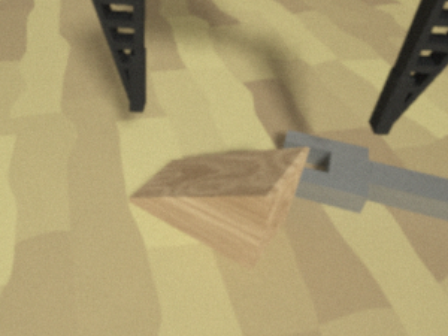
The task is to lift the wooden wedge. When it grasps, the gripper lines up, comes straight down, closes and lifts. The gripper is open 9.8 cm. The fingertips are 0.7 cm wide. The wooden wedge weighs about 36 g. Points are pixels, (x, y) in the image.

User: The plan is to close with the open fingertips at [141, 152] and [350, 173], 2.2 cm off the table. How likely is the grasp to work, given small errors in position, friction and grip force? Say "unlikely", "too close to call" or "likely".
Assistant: unlikely
